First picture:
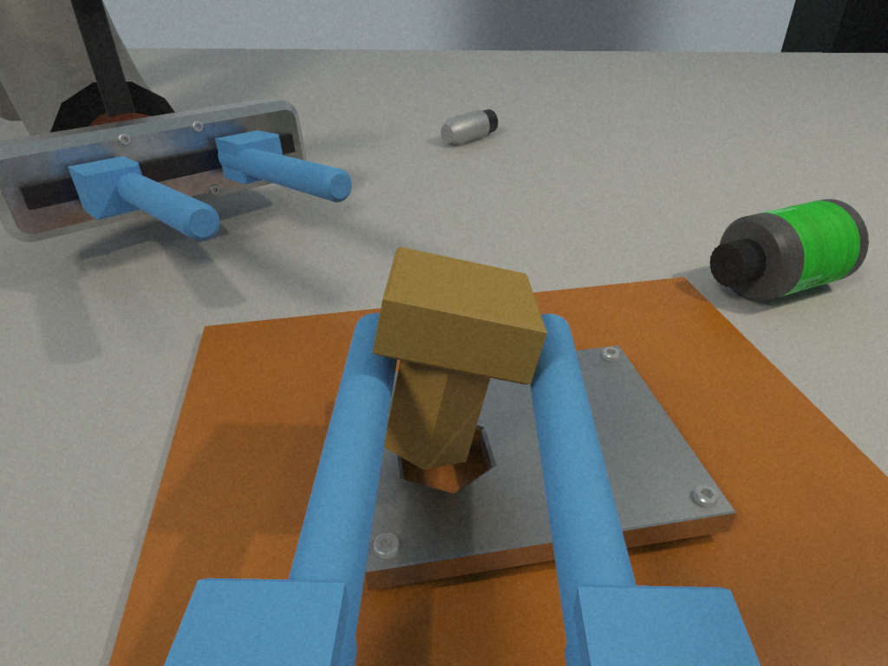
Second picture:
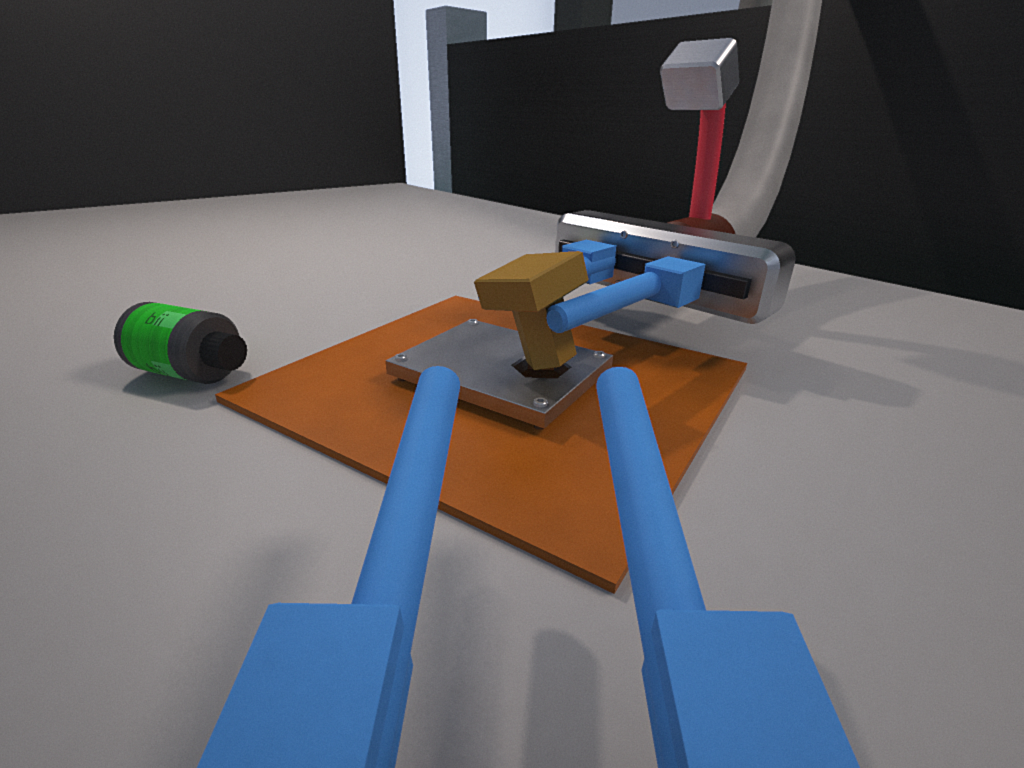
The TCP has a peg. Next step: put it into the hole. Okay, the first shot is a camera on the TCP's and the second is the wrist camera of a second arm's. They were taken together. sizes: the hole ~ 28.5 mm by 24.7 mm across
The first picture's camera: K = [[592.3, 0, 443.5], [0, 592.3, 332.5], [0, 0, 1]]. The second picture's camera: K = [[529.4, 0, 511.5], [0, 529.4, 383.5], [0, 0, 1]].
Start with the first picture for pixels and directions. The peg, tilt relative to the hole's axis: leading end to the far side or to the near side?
near side
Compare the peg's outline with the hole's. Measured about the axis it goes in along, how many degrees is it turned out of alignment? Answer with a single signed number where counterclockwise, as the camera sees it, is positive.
-11 degrees
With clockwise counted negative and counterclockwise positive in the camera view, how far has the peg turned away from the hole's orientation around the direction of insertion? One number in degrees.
-11°
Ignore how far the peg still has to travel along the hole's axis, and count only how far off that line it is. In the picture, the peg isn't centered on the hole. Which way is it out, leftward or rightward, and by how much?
Leftward, 5.3 mm
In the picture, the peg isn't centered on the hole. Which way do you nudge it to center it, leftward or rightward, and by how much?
Rightward, 5.3 mm
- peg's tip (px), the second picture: (551, 358)
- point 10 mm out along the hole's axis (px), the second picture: (542, 347)
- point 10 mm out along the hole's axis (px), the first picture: (443, 426)
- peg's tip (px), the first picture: (425, 441)
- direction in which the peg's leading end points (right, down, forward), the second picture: [0.26, 0.87, 0.42]
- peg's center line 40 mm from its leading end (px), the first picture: (457, 312)
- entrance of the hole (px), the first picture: (444, 451)
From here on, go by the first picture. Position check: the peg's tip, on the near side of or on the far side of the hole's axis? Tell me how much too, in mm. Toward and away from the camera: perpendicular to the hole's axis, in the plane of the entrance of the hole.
near side, 1.1 mm
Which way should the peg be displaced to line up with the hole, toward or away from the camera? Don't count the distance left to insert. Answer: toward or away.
away
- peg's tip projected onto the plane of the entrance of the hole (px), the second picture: (550, 368)
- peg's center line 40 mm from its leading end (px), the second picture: (531, 282)
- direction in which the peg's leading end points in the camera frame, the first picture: [-0.21, 0.88, 0.42]
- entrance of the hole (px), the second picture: (541, 366)
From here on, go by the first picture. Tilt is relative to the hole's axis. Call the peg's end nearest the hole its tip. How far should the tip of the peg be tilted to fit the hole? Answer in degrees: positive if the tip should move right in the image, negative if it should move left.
+13°
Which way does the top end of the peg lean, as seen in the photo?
Right
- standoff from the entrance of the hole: 5.3 mm
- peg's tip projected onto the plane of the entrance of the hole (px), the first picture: (425, 455)
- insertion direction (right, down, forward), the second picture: [-0.02, 0.89, 0.46]
